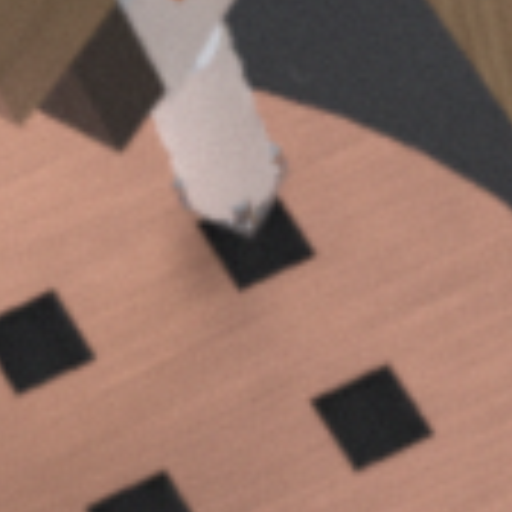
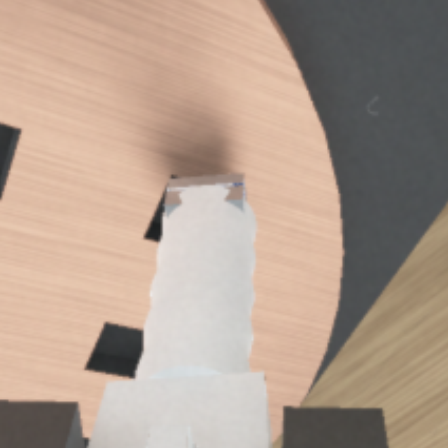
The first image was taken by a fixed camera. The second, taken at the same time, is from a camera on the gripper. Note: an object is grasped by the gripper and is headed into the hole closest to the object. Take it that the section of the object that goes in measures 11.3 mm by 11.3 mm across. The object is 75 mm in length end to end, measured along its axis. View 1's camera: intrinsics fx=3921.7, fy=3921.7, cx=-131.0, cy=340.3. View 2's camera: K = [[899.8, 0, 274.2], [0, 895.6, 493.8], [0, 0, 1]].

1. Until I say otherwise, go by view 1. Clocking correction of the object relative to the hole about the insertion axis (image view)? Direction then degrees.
CW 31 deg
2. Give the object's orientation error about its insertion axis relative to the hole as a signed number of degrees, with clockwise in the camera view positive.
-31°
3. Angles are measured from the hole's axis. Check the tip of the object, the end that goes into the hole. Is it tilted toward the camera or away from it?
Away from it
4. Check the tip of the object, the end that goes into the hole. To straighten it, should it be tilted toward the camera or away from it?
Toward the camera
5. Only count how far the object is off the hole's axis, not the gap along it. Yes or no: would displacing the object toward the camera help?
Yes
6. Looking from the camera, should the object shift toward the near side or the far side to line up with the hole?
Near side
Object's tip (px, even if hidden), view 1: [237, 191]
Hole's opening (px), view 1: [256, 239]
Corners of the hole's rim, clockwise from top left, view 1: [194, 222], [273, 186], [318, 255], [239, 292]
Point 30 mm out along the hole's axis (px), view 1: [270, 129]
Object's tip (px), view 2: [211, 208]
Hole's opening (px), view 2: [193, 218]
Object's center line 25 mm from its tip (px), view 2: [202, 301]
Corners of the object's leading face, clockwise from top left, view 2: [171, 178], [242, 173], [249, 236], [182, 241]
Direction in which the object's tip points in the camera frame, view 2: [0.00, -0.73, 0.69]
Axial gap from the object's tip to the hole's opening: 5 mm
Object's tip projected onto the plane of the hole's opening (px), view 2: [206, 189]
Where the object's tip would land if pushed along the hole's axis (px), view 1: [235, 208]
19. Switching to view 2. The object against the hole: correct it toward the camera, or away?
away
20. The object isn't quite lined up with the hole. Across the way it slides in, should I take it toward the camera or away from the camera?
away
